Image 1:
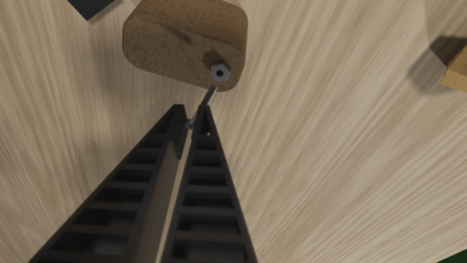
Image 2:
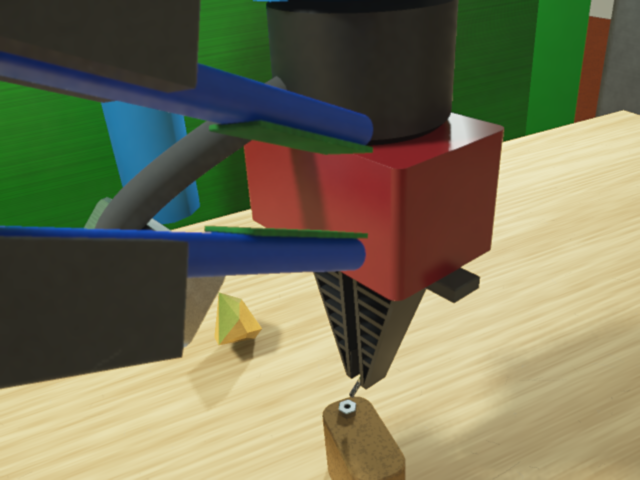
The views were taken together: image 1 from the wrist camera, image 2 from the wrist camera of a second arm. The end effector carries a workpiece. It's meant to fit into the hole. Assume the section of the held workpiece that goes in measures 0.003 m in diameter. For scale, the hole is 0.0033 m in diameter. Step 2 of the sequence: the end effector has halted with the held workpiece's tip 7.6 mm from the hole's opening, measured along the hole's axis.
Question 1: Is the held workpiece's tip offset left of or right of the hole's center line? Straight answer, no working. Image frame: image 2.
right
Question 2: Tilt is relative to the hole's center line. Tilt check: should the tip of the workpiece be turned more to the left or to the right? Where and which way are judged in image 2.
right
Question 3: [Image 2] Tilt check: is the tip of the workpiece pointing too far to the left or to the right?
left
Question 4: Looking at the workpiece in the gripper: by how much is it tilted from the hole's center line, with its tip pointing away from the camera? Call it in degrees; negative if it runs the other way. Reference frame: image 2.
+6.0
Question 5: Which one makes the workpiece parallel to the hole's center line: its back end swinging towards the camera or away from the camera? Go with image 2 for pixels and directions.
away
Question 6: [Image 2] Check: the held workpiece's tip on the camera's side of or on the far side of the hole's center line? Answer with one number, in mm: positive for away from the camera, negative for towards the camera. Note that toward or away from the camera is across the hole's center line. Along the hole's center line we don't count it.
-0.2
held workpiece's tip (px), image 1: [213, 87]
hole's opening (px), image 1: [219, 73]
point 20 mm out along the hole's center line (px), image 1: [214, 102]
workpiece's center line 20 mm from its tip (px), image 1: [192, 125]
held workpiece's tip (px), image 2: [351, 395]
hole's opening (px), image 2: [347, 406]
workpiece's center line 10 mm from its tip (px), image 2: [359, 382]
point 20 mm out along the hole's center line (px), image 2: [345, 376]
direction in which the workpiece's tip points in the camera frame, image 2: [-0.36, 0.76, 0.54]
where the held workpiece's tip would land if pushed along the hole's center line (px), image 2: [352, 406]
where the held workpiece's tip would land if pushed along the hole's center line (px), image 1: [216, 76]
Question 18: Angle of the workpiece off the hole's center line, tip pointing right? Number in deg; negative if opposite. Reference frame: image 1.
+15.7
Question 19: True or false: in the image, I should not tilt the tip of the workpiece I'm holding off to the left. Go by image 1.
False
